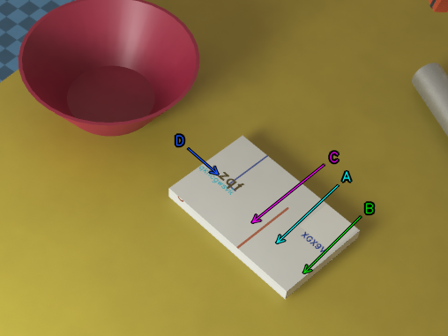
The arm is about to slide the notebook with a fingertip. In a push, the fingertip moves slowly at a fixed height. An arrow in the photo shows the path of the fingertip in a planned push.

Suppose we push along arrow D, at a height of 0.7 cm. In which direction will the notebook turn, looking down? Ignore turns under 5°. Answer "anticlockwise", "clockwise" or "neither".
neither
